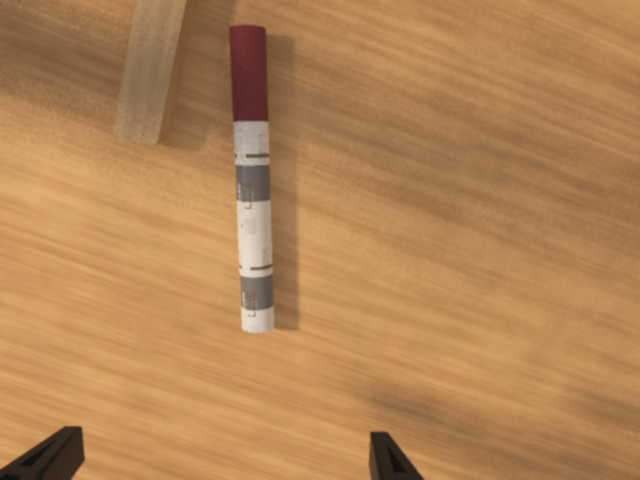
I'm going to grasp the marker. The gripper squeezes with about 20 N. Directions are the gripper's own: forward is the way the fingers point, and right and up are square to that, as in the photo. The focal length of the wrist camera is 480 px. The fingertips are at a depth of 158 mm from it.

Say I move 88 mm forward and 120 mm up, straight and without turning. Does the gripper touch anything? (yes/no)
yes

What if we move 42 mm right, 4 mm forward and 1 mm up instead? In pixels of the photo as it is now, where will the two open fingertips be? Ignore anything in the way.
(213, 436) and (489, 440)

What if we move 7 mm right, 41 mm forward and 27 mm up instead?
(145, 320) and (379, 325)

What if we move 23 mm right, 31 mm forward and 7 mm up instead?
(181, 379) and (420, 383)
